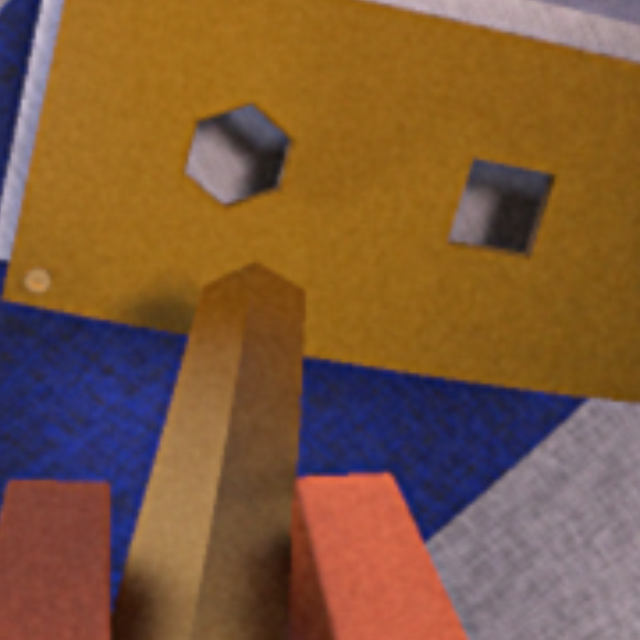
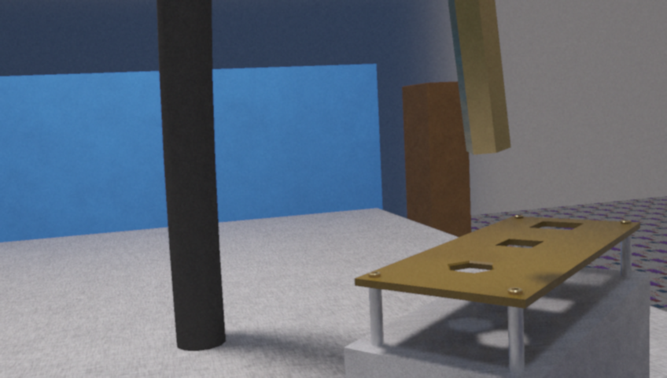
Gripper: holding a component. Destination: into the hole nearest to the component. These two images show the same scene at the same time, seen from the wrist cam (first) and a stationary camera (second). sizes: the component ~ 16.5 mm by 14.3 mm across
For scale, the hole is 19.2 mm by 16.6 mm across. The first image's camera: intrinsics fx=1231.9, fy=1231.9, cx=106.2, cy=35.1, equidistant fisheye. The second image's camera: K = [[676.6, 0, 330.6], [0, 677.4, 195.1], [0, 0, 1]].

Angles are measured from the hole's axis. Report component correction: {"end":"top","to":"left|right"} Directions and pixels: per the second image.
{"end":"top","to":"right"}
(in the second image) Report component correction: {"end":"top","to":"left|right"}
{"end":"top","to":"right"}
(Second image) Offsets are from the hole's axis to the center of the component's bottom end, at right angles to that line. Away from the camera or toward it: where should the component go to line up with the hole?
Away from it
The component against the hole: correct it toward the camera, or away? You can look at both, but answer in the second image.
away
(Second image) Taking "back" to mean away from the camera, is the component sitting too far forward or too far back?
too far forward
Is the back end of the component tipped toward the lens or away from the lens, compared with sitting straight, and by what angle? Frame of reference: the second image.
Toward the lens, 9°
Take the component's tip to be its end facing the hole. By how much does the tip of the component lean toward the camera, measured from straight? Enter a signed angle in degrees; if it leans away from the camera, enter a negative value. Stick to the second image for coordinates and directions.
-9°
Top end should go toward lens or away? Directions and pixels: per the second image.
away
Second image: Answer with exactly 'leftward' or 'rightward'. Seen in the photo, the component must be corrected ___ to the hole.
leftward
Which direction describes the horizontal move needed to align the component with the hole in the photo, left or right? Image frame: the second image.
Left
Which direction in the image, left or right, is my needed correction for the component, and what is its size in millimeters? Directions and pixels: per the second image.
Left, 7.4 mm
